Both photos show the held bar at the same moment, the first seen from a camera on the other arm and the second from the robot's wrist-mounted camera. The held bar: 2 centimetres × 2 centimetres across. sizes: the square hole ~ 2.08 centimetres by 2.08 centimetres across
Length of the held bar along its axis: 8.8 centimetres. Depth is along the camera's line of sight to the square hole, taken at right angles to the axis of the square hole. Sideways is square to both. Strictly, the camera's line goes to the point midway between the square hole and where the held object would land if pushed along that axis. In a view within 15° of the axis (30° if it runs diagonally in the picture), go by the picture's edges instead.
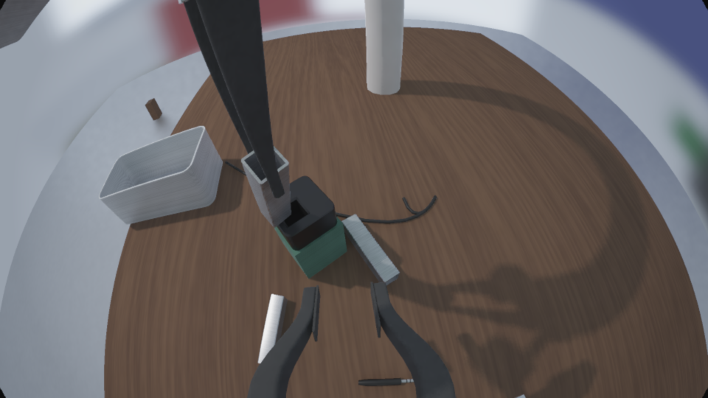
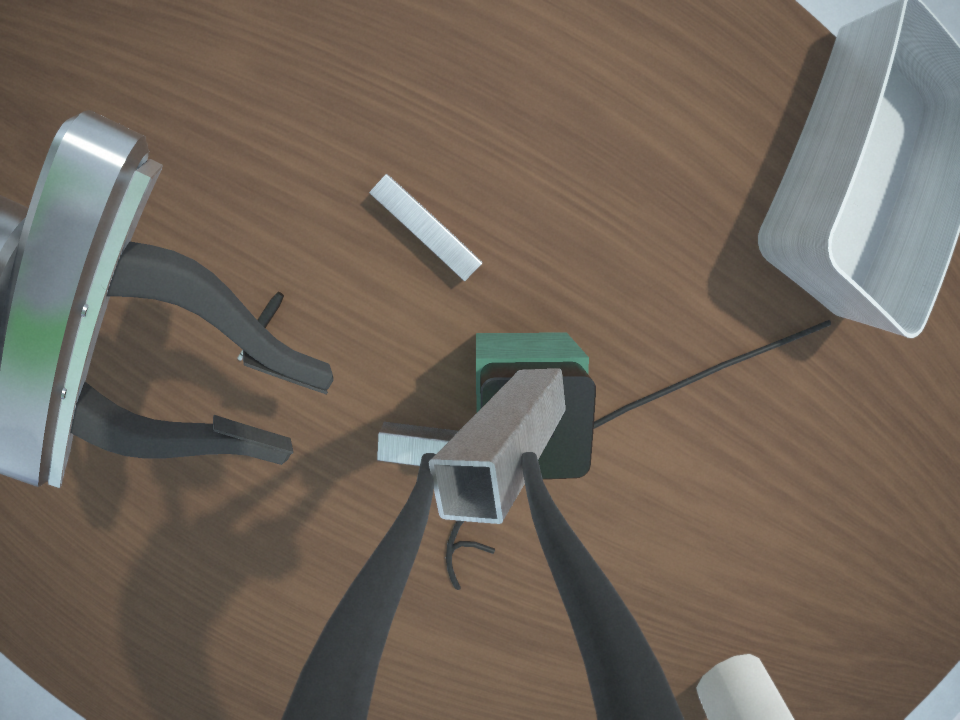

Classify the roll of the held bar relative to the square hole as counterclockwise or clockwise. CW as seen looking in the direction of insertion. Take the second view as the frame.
counterclockwise
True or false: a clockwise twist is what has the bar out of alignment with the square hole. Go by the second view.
False
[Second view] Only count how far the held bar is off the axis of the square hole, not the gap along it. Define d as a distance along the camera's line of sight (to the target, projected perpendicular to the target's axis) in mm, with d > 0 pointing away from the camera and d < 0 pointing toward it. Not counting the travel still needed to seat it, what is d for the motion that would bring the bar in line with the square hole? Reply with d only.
10.2
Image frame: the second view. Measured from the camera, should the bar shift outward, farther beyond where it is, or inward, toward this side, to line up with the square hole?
Outward
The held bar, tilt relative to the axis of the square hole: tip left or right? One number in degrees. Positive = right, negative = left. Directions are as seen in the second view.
+20.4
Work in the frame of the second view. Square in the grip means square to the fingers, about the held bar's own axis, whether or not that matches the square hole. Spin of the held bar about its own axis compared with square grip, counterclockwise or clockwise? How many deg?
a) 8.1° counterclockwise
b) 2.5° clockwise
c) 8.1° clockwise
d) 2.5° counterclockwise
a
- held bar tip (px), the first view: [275, 212]
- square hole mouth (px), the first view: [291, 211]
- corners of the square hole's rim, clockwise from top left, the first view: [276, 210], [295, 198], [307, 212], [287, 225]
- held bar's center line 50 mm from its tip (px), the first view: [270, 189]
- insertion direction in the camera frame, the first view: [0.04, 0.60, 0.80]
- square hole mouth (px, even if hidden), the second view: [528, 414]
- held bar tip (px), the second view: [541, 391]
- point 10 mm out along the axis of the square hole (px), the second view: [530, 422]
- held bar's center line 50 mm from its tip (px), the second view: [506, 437]
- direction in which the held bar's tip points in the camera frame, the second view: [0.35, -0.27, 0.90]
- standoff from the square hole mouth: 4.7 mm
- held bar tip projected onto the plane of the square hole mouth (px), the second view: [540, 387]
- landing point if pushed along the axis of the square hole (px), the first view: [277, 215]
